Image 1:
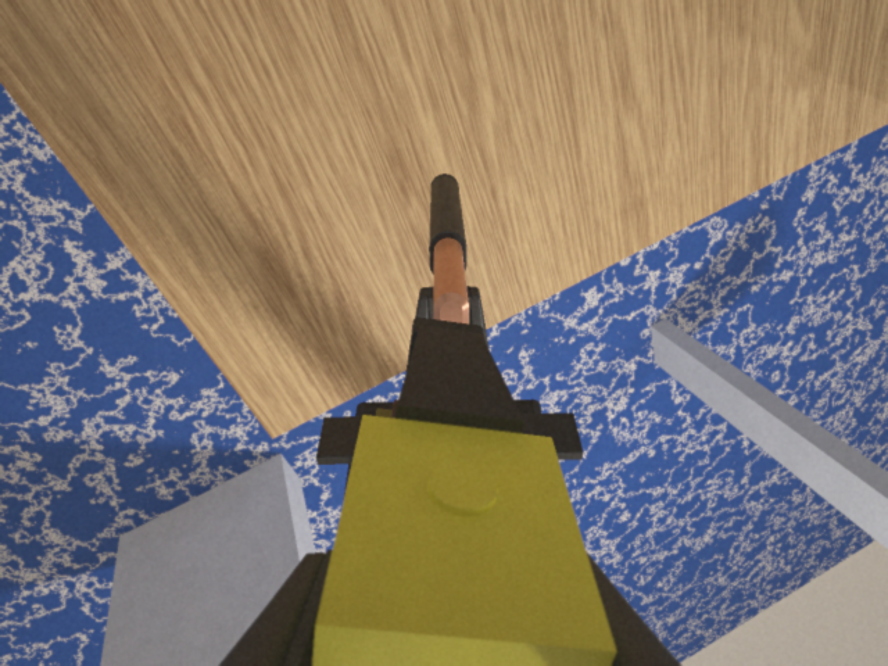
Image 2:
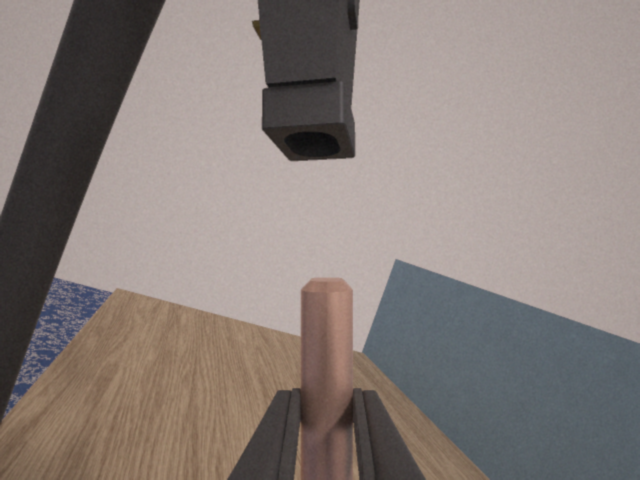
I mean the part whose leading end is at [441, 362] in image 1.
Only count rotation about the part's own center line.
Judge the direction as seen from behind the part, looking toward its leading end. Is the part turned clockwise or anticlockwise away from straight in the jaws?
clockwise
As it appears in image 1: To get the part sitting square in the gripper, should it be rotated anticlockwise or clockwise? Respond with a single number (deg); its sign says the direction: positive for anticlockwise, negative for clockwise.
9
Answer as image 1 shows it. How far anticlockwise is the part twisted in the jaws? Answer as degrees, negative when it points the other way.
-9
